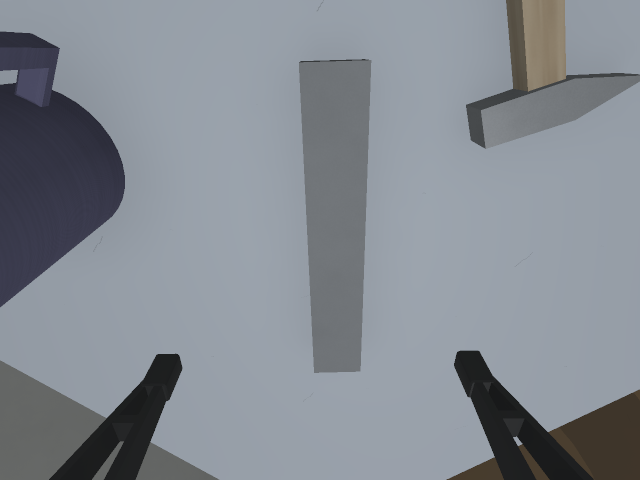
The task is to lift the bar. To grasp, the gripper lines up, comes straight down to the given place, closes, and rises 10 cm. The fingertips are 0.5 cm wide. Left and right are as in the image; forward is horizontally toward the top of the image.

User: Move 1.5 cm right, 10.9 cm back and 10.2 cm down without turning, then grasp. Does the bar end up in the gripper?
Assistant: No.

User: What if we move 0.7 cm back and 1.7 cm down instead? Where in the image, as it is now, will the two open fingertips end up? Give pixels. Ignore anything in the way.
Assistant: (197, 341) and (438, 338)

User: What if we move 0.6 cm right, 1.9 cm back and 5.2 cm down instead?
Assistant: (232, 312) and (425, 310)

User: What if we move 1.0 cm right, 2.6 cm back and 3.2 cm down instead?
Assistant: (234, 349) and (443, 347)

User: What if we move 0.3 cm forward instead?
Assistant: (180, 355) and (456, 352)
